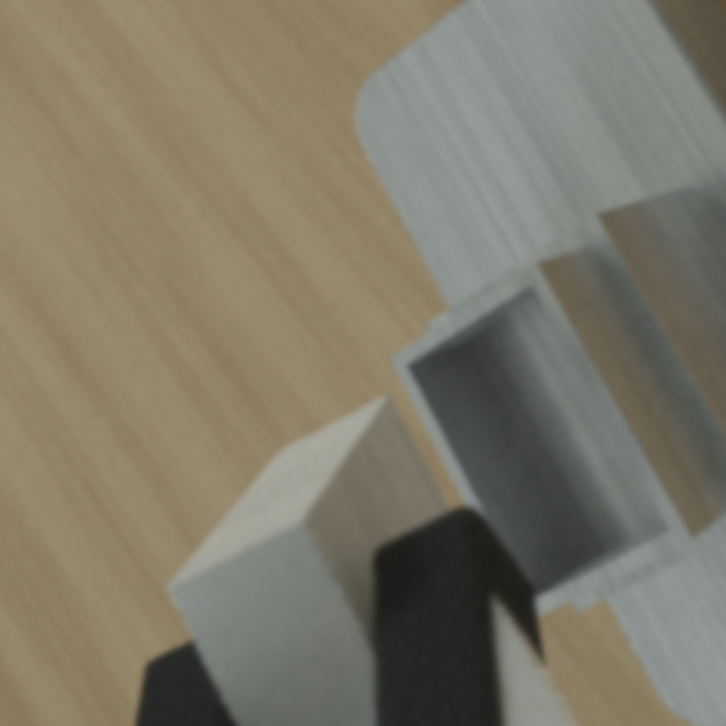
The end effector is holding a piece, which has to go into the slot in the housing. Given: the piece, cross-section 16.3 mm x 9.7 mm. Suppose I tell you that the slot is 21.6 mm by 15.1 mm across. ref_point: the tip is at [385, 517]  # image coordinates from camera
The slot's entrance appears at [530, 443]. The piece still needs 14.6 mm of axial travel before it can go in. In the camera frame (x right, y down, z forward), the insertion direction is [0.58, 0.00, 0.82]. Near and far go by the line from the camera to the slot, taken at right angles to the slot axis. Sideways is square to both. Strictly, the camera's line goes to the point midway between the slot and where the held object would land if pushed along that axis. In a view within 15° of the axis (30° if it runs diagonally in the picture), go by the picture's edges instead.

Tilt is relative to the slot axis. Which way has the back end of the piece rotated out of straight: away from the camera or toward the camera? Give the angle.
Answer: Toward the camera, 20°

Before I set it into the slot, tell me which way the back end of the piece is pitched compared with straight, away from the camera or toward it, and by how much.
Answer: Toward the camera by 20°

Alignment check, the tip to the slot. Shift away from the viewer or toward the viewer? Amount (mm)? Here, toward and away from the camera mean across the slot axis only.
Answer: toward, 5.3 mm

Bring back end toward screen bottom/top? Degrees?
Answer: Toward screen top, 12°

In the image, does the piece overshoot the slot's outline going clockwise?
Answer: Yes.

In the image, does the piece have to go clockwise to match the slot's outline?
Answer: No.
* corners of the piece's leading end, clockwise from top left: [281, 448], [389, 393], [493, 587], [382, 640]
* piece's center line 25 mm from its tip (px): [309, 659]
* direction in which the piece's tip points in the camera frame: [0.21, 0.01, 0.98]
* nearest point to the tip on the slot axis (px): [436, 493]
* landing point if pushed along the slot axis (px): [483, 465]
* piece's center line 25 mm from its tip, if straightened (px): [164, 633]
